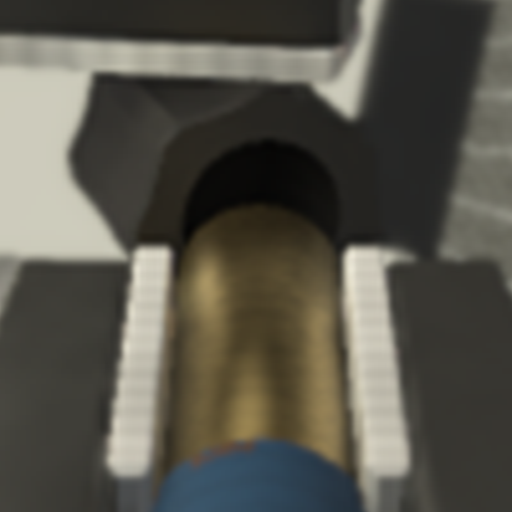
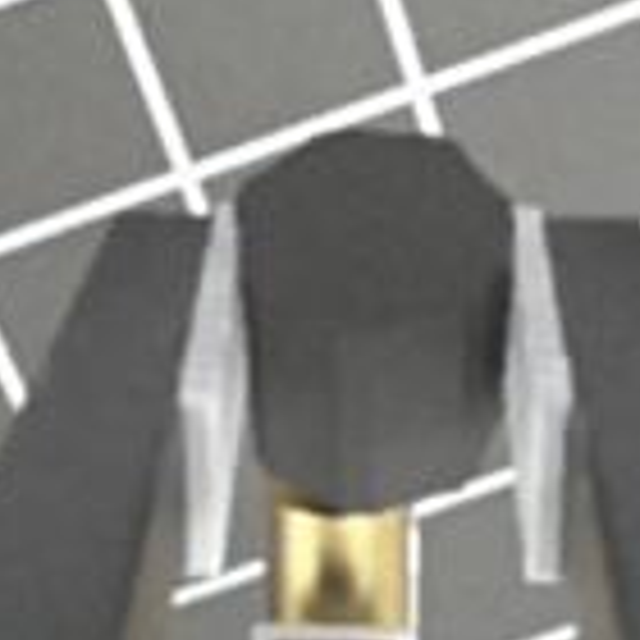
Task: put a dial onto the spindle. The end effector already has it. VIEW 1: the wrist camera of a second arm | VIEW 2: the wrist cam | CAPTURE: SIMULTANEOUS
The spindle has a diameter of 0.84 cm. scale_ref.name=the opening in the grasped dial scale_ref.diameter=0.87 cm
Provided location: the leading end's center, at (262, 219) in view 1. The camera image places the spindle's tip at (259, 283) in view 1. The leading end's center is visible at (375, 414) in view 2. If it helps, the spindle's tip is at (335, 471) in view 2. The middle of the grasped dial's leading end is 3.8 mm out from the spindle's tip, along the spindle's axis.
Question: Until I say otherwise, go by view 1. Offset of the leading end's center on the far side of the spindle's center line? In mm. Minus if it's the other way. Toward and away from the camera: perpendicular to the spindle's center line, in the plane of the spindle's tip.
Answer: -2.2

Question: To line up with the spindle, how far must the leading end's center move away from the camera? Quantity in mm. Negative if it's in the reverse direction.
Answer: 2.2

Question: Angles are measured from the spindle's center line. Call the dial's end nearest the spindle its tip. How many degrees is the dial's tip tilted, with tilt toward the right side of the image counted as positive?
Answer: 17°

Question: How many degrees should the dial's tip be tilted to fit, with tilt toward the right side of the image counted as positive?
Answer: -17°

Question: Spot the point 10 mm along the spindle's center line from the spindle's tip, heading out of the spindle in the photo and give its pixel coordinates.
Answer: (259, 221)

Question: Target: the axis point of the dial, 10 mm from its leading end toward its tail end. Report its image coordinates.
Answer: (210, 166)

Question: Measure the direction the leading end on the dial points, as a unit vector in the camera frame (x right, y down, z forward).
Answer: [0.29, 0.35, -0.89]

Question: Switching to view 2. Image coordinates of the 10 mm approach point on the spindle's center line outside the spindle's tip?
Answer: (333, 319)

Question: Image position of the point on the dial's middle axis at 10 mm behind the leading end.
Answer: (372, 292)

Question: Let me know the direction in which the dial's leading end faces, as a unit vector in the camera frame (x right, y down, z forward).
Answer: [0.04, 0.65, 0.76]

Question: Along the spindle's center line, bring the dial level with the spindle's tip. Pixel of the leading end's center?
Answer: (375, 470)

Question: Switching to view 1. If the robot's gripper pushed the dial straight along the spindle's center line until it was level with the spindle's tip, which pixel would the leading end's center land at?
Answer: (262, 242)
